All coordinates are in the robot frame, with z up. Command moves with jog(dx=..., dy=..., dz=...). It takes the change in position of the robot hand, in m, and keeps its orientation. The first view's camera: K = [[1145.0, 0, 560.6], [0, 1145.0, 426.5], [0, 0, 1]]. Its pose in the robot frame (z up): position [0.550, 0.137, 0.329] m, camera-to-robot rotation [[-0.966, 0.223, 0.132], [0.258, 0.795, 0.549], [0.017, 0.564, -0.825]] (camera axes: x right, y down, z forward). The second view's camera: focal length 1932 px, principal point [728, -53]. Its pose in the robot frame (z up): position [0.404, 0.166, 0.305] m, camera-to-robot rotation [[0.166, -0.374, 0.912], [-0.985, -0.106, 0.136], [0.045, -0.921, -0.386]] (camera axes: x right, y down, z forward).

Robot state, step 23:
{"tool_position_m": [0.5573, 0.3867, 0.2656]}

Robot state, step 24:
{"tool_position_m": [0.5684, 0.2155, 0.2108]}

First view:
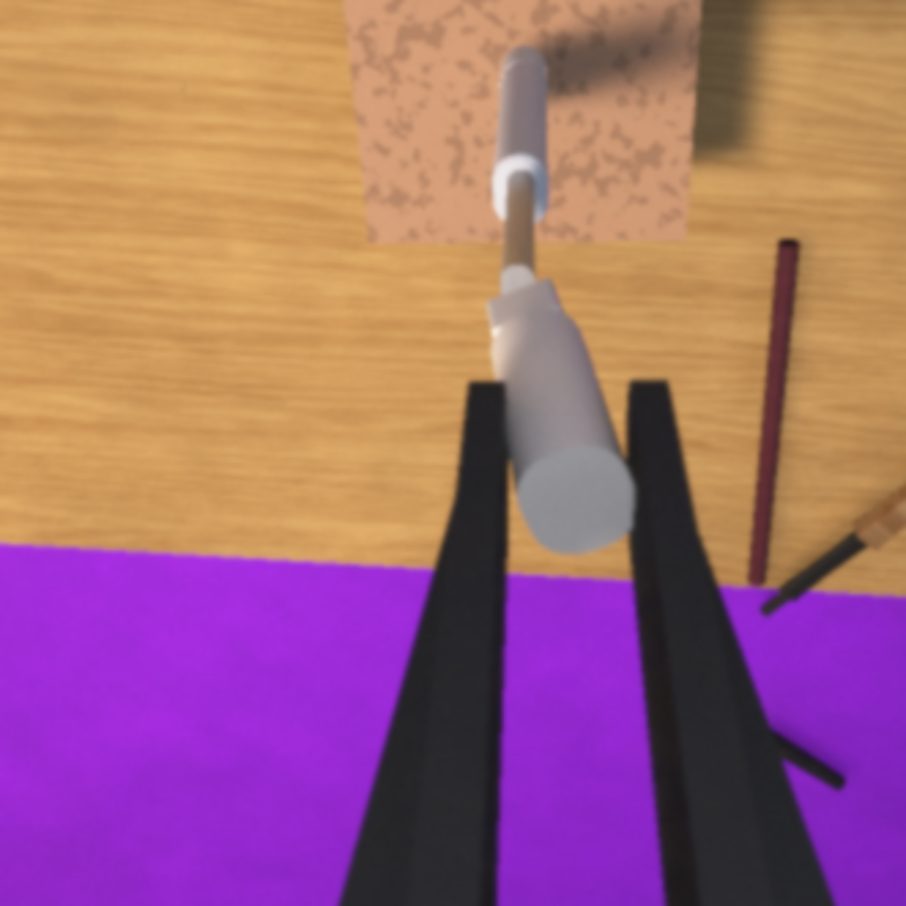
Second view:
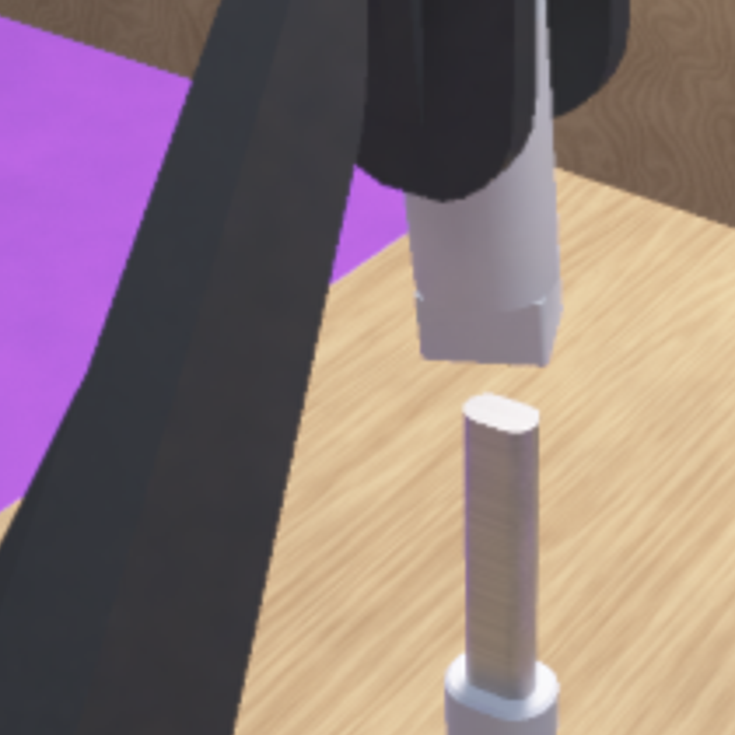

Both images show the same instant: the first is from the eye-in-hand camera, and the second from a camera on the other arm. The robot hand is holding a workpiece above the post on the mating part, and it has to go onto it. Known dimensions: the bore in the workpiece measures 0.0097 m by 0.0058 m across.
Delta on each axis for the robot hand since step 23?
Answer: [0.0111, -0.1712, -0.0548]

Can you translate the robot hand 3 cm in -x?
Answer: jog(dx=-0.0300, dy=0.0000, dz=0.0000)
